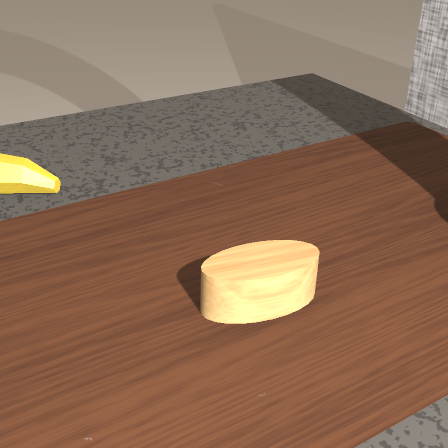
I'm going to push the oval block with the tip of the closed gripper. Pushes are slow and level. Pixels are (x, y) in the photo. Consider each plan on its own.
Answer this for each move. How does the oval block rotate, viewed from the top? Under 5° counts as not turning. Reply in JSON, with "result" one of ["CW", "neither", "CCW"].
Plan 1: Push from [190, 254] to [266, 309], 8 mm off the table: {"result": "CCW"}
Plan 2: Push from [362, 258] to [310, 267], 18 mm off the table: {"result": "neither"}
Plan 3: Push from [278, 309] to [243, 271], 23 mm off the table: {"result": "CW"}
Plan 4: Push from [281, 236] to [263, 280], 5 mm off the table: {"result": "neither"}
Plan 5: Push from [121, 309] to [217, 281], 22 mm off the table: {"result": "neither"}
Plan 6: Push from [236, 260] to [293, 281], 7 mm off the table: {"result": "CW"}
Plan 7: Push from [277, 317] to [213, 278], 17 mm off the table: {"result": "CW"}
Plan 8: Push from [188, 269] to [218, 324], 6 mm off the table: {"result": "CCW"}
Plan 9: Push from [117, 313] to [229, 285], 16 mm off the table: {"result": "neither"}
